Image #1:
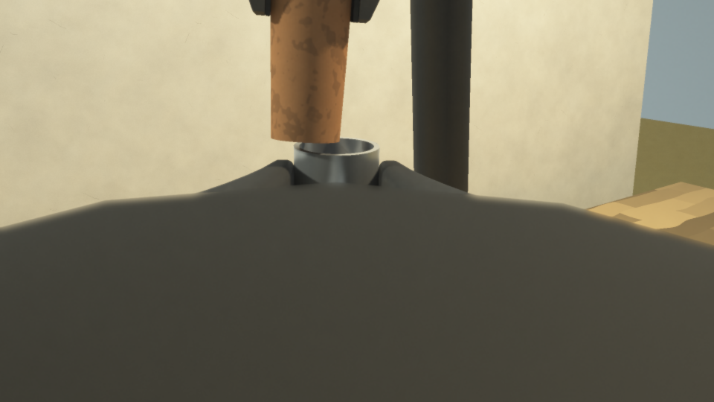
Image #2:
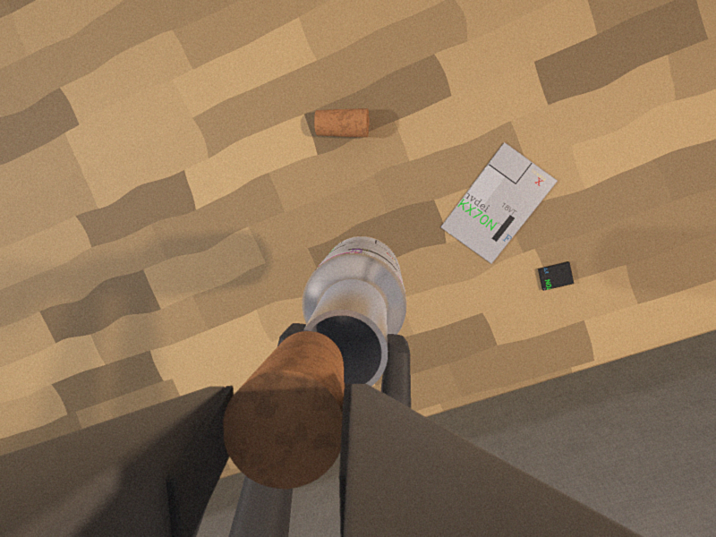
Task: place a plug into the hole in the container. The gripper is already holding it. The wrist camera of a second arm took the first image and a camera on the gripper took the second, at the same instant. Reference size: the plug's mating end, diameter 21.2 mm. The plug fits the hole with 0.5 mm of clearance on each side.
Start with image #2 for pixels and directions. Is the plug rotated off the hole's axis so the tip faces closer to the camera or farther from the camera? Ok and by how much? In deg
7° farther

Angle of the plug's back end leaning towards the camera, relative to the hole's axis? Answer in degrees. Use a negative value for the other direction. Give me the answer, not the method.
7
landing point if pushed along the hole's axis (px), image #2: [309, 362]

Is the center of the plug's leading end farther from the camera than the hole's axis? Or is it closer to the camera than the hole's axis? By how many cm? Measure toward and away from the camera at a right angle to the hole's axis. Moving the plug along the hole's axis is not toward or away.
0.58 cm farther

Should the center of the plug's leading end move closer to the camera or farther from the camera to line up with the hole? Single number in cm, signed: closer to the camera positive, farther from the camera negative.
0.58
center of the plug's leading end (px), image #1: [305, 139]
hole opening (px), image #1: [336, 145]
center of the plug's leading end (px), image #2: [307, 366]
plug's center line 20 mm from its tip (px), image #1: [308, 68]
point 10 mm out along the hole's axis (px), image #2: [338, 367]
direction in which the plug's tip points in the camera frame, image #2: [0.00, -0.06, 1.00]
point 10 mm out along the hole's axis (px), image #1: [336, 111]

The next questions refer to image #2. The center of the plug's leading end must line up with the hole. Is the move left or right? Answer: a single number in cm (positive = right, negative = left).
0.80

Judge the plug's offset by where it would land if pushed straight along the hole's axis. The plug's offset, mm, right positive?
-8.0 mm

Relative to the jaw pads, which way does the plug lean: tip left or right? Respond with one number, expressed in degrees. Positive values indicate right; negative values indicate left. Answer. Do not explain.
0
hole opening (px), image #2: [342, 353]
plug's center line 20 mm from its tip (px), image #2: [298, 390]
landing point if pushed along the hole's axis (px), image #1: [305, 148]
